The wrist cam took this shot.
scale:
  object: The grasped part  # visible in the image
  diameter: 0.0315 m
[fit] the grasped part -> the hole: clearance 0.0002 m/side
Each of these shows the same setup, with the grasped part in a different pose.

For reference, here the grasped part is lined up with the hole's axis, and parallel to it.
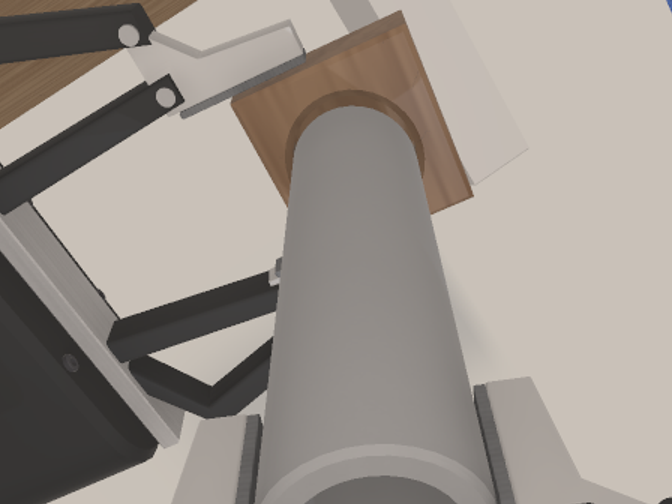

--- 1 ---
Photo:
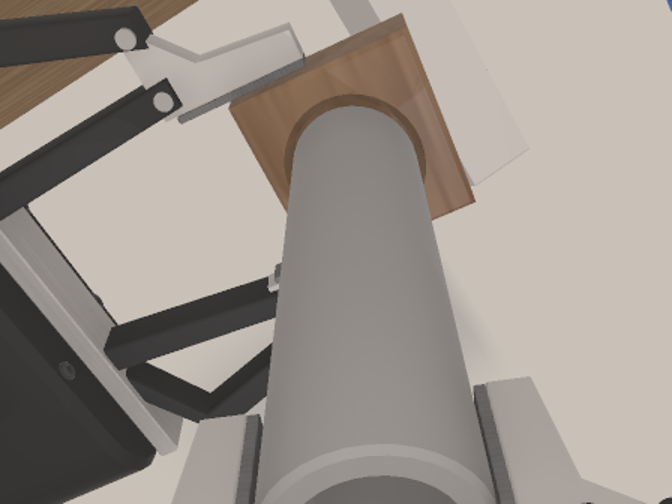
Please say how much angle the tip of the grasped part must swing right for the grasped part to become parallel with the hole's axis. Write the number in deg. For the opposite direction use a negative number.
0
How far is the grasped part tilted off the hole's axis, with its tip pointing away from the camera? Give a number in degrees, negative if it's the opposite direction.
0
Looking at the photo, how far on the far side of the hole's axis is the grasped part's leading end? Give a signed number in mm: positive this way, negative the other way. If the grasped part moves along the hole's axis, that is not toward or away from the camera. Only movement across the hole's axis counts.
0.0
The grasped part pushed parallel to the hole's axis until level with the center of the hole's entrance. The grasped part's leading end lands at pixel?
(356, 167)

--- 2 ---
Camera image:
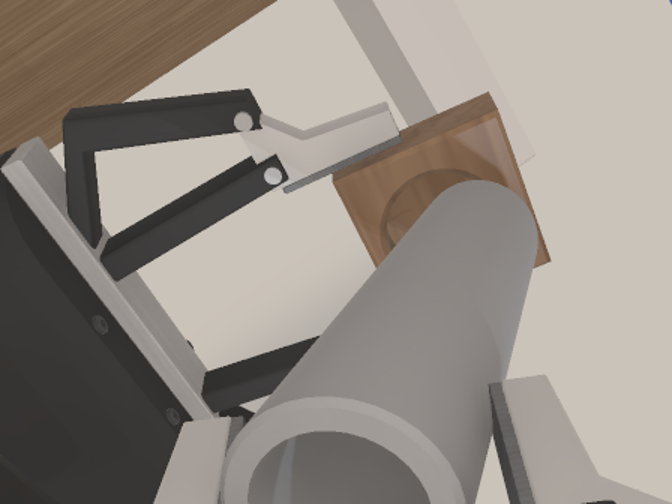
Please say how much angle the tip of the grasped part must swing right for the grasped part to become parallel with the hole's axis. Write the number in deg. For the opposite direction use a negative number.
-12
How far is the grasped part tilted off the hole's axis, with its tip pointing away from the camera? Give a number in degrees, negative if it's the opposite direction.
14
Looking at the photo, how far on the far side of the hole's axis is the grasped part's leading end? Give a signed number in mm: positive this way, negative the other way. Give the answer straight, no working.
-0.3
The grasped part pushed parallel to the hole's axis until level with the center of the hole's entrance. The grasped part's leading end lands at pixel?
(472, 222)

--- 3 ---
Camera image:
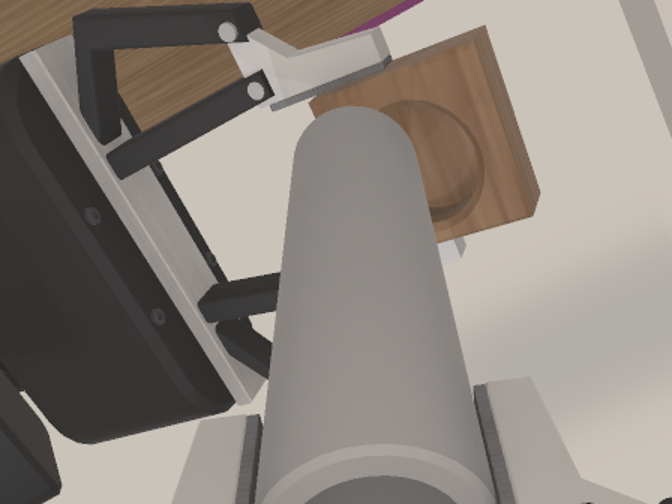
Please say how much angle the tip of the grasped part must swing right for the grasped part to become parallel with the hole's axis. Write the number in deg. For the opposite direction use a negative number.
18
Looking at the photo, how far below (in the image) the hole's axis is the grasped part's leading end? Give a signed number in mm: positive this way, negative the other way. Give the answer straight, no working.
-4.0
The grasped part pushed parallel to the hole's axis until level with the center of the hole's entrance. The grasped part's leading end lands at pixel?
(371, 151)

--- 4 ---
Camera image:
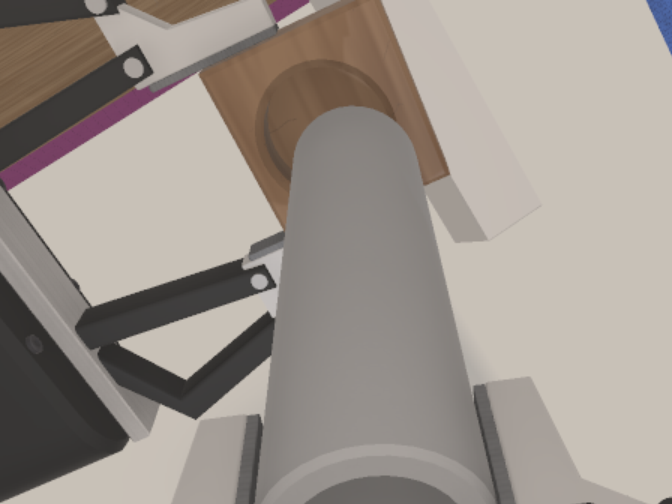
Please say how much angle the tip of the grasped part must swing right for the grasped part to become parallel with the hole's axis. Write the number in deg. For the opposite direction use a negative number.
1
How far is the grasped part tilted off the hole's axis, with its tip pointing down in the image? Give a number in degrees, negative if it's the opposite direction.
-4
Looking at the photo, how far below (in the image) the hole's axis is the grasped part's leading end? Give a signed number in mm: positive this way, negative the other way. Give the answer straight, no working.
7.2
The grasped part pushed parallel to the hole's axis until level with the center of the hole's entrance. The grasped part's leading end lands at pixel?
(356, 164)

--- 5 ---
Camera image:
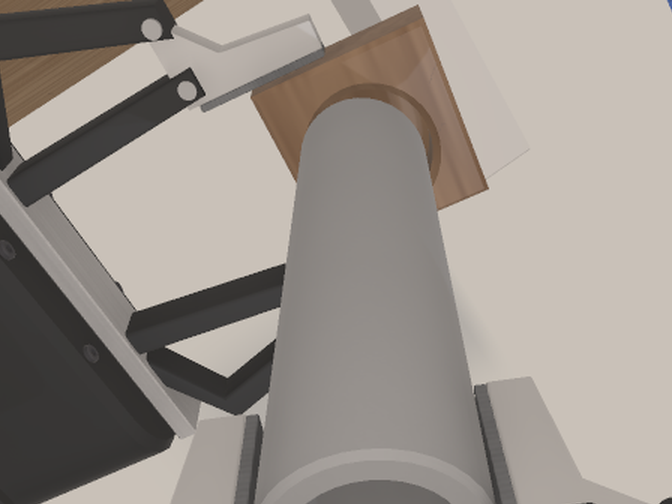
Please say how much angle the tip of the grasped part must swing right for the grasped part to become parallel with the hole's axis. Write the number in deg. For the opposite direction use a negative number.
-1
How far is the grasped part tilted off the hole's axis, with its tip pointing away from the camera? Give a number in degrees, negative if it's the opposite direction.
-1
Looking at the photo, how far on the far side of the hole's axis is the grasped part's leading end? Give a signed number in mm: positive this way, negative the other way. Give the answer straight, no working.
-1.5
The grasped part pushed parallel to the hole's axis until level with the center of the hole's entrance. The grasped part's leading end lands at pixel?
(363, 149)

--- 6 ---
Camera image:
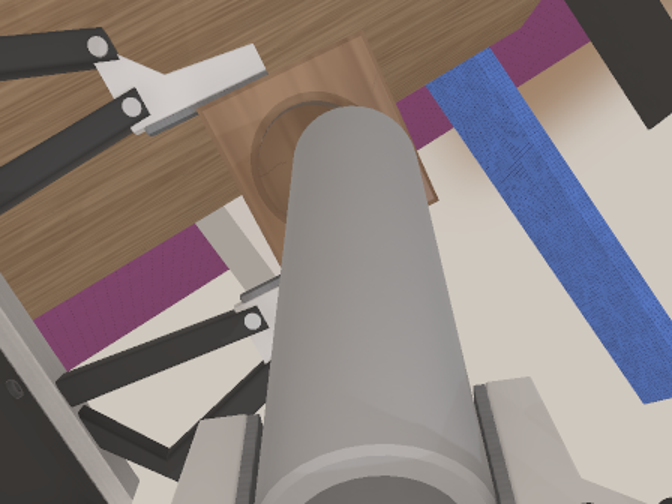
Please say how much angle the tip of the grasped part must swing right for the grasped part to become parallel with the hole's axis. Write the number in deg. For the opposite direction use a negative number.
-5
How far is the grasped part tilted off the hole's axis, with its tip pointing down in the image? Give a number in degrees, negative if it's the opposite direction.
-21
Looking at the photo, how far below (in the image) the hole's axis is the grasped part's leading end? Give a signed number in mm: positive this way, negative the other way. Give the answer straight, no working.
1.5
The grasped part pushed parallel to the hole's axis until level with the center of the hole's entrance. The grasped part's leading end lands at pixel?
(351, 171)

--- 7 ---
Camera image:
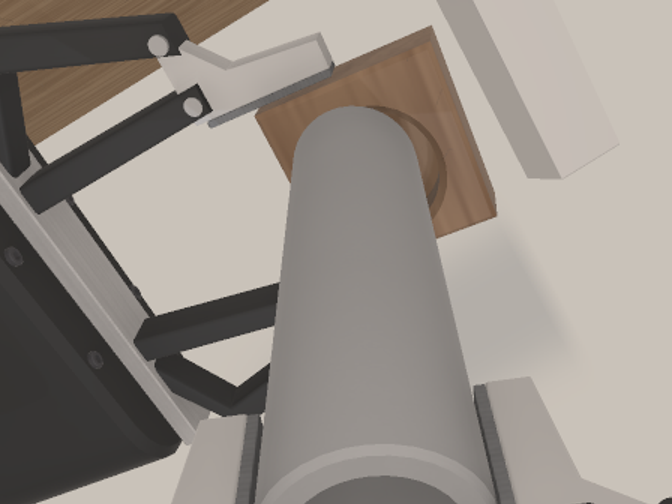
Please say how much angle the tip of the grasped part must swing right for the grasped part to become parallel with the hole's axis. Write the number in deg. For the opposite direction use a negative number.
6
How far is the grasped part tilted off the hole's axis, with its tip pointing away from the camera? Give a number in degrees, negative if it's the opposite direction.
3
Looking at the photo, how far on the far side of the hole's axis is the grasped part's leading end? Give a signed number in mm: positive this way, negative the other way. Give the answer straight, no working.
-1.2
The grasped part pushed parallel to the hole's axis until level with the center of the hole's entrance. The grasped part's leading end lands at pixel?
(356, 167)
